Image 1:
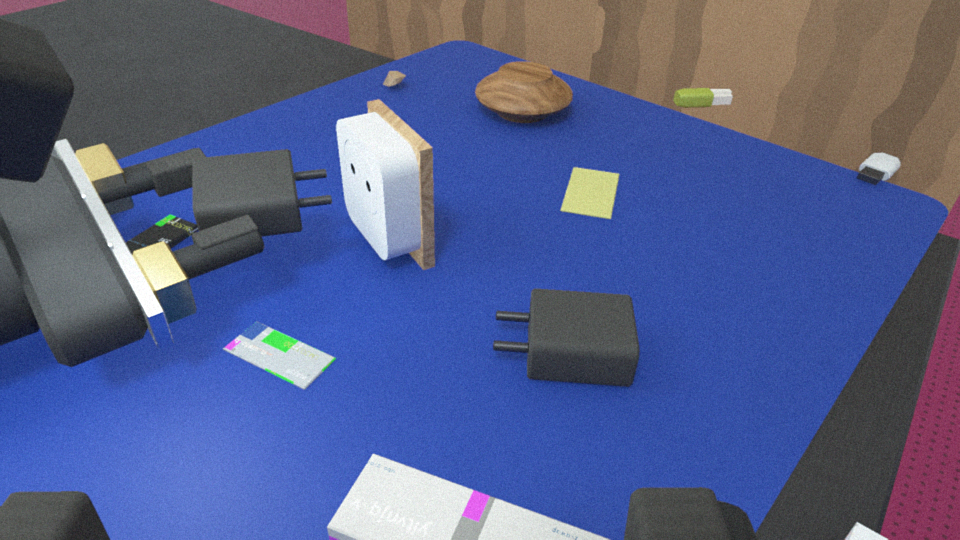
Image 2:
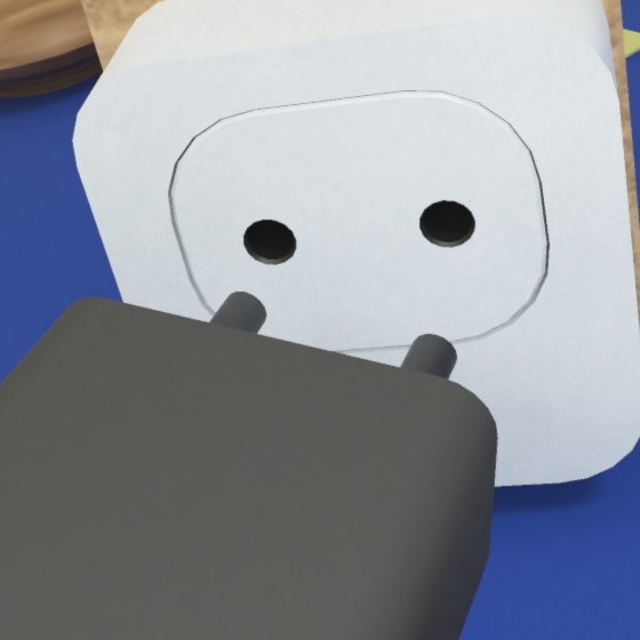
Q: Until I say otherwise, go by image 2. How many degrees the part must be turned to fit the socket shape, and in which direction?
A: 11° counterclockwise
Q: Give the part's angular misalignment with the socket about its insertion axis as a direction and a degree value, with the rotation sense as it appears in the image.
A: clockwise 11 deg
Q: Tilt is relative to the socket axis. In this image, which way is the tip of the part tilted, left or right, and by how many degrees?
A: Right, 14 degrees
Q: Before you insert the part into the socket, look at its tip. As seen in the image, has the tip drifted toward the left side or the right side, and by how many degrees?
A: The right side, 14 degrees
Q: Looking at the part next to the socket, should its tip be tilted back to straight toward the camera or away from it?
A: Its tip should be tilted back away from the camera.
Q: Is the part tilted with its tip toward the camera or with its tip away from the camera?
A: It's tilted 4° with its tip toward the camera.
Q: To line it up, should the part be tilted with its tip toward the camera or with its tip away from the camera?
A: Tilt it 4° with its tip away from the camera.
